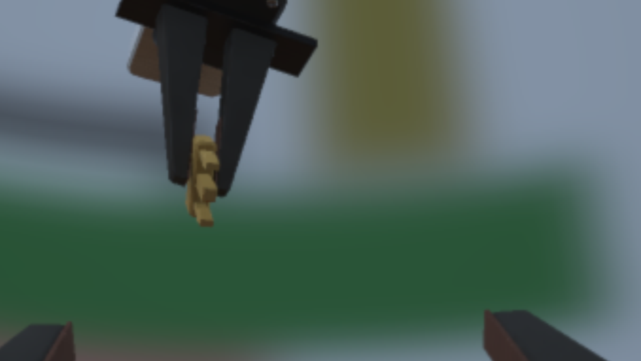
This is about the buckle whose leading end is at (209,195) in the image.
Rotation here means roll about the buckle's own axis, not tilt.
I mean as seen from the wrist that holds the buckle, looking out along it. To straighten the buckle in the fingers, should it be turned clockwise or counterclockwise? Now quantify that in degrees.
Counterclockwise, 12 degrees
